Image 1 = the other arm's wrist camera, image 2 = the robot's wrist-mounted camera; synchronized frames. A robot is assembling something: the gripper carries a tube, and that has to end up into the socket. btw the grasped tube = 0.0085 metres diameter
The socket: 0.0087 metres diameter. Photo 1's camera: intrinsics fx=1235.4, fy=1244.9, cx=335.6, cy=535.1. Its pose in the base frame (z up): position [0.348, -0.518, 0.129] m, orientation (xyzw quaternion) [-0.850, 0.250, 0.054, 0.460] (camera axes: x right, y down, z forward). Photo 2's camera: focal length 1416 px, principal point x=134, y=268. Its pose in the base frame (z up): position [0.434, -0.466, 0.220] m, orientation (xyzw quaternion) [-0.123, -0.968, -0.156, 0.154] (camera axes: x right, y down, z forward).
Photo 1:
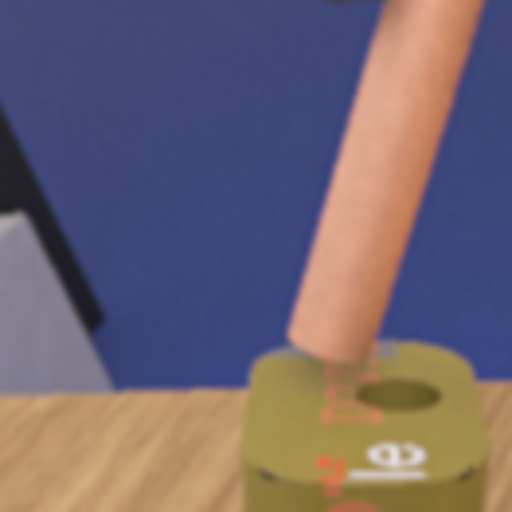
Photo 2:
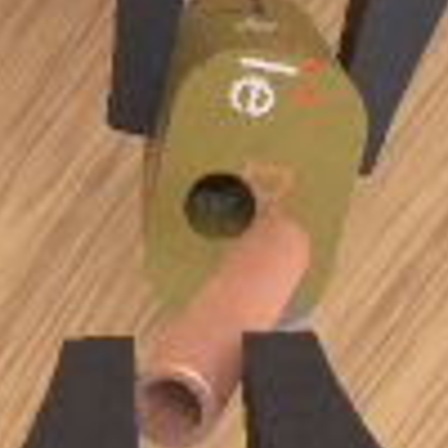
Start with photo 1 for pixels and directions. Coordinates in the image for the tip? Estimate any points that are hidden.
x=328, y=346

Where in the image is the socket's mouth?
x=398, y=395

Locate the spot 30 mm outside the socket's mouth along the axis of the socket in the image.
x=406, y=82

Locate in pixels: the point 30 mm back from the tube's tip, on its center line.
x=421, y=41

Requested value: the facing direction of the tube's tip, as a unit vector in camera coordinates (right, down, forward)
[-0.29, 0.86, 0.42]

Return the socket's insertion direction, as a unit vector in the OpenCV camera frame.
[0.00, 0.87, 0.49]

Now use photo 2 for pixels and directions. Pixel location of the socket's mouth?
x=220, y=206

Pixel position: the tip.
x=275, y=250

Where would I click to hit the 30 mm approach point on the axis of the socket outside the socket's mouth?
x=235, y=297

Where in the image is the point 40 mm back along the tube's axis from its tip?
x=186, y=384

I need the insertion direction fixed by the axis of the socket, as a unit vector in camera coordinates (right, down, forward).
[0.00, -0.35, 0.94]

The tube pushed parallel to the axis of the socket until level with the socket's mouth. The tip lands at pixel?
x=272, y=238

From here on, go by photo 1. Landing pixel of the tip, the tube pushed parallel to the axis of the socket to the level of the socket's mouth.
x=328, y=384

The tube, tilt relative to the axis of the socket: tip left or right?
left

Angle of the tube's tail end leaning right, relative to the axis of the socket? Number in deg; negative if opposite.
+17

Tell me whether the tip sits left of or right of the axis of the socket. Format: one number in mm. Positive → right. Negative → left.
-7.1

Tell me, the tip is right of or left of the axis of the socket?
left

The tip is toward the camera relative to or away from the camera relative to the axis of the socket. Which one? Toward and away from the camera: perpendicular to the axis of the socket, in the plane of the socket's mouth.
away

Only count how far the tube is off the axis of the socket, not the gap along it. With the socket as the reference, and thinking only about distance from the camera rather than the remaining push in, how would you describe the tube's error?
Further from the camera than the target

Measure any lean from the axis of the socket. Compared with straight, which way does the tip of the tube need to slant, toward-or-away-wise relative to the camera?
Away from the camera

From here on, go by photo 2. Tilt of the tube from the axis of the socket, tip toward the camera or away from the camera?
away

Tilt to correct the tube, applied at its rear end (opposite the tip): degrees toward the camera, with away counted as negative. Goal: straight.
-4°
